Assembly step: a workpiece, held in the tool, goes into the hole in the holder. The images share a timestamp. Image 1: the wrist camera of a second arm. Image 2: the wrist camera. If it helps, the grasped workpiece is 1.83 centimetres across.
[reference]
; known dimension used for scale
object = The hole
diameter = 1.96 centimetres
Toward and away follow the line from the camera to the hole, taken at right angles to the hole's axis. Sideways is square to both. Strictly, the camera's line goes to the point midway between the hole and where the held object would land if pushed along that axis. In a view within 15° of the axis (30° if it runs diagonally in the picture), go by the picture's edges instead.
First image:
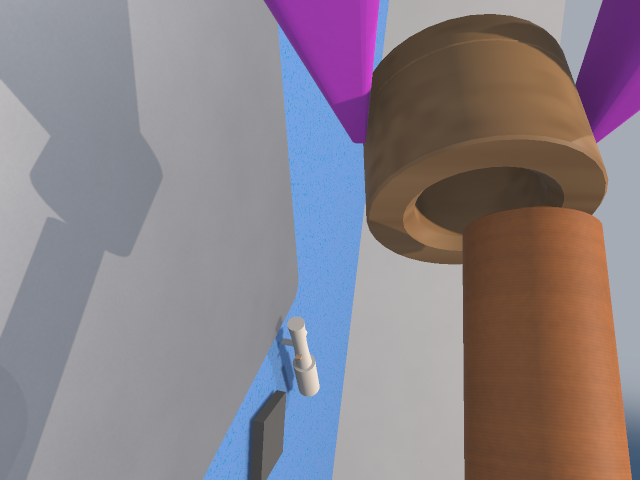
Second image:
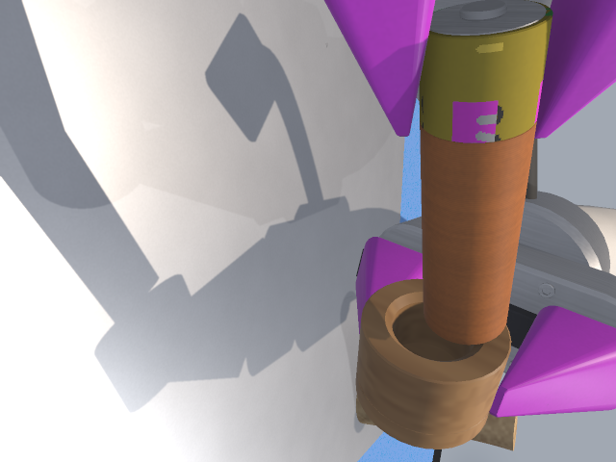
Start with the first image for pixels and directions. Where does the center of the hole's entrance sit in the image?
(480,214)
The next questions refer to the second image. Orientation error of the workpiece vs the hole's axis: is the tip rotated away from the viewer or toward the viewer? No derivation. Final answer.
away
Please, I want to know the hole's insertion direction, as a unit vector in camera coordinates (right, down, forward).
[0.00, 0.84, 0.54]
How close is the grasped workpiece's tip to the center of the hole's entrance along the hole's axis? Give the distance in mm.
4.4 mm
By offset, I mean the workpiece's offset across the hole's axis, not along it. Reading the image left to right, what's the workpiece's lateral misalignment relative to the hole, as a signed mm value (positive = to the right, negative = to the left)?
+6.0 mm
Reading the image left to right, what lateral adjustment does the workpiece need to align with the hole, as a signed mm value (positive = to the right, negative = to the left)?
-6.0 mm
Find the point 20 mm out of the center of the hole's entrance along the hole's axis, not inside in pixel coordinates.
(448,255)
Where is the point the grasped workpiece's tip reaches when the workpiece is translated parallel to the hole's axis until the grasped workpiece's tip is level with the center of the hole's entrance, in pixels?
(460,327)
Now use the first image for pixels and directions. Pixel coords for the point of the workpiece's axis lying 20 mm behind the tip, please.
(537,374)
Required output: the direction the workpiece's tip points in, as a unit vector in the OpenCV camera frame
[0.09, -0.94, 0.33]
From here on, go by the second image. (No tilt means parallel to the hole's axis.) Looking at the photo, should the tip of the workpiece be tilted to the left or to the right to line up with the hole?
To the left.
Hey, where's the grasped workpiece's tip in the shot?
(464,313)
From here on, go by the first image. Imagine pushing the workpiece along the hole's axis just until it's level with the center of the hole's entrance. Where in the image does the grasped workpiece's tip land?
(522,205)
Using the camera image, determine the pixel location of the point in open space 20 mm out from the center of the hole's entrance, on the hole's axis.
(503,341)
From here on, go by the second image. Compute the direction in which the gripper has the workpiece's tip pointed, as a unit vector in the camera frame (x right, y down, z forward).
[0.17, 0.78, 0.61]
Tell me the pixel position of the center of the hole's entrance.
(434,323)
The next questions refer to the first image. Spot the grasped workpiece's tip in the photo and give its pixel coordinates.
(528,230)
